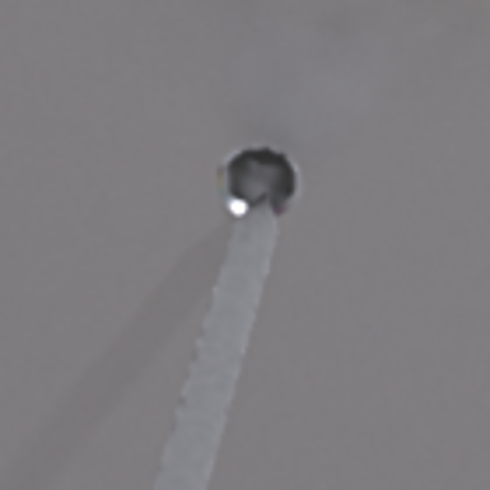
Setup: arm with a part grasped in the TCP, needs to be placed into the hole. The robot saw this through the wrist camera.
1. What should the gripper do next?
It's lined up and straight, so slide it straight in.
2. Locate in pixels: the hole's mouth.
[259, 182]
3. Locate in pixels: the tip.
[265, 194]
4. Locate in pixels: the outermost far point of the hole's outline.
[250, 211]
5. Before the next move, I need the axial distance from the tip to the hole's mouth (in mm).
1.2 mm
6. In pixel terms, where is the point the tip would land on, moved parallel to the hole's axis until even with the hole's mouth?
[268, 183]
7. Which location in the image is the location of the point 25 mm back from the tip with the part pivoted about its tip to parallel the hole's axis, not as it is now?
[193, 441]
